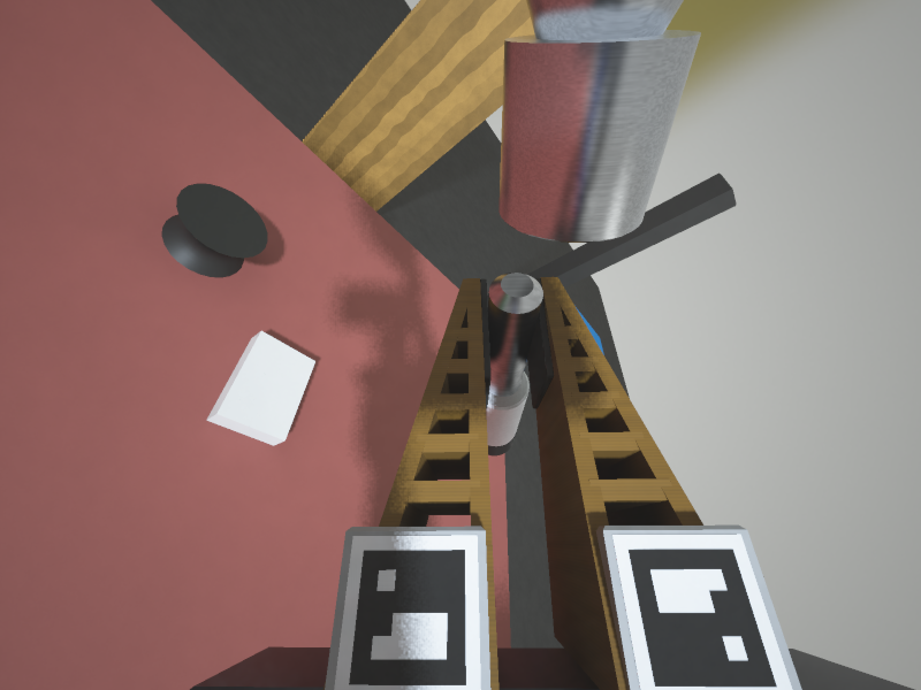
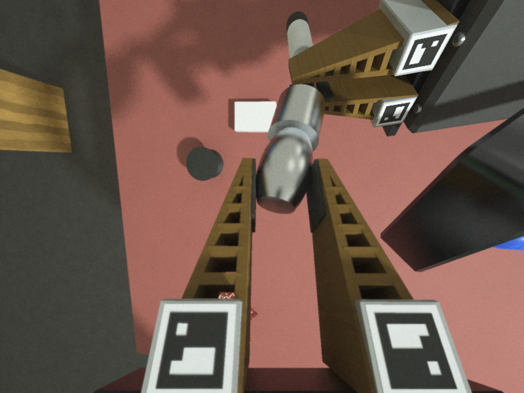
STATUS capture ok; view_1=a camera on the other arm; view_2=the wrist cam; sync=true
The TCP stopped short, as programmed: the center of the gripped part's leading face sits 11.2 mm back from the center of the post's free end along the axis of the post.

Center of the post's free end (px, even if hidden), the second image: (309, 101)
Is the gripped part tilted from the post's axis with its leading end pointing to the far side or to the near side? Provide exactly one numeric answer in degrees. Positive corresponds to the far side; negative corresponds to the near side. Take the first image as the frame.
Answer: -14
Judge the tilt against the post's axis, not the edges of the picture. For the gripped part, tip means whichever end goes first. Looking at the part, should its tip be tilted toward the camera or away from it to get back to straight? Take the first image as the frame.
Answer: away
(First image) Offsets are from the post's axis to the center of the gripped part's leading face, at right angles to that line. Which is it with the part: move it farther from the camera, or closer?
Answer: Move it closer to the camera, 7 mm.
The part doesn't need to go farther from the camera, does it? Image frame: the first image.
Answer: No, it doesn't.
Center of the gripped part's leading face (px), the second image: (301, 105)
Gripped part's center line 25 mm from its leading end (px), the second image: (290, 147)
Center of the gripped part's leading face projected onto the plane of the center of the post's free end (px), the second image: (299, 90)
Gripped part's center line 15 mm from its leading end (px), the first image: (587, 96)
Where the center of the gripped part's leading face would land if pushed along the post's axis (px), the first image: (554, 262)
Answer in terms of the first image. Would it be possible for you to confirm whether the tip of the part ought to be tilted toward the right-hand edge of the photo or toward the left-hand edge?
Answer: It ought to be tilted toward the left-hand edge.
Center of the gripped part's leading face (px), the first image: (568, 211)
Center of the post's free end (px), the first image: (517, 284)
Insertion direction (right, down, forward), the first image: [0.03, 0.53, 0.85]
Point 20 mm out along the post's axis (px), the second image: (313, 129)
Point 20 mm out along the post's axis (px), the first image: (533, 180)
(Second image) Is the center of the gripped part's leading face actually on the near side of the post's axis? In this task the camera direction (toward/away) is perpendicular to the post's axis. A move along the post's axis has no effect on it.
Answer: Yes
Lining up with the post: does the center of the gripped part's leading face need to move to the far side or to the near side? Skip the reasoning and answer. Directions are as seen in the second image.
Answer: Far side
